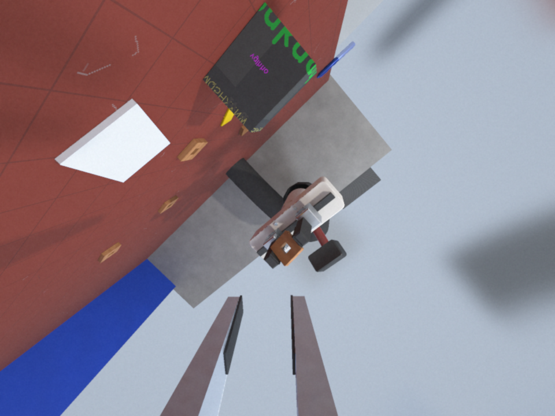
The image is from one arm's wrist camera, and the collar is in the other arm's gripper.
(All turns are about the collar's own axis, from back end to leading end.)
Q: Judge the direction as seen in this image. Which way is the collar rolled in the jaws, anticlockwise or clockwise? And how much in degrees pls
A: Anticlockwise, 9 deg
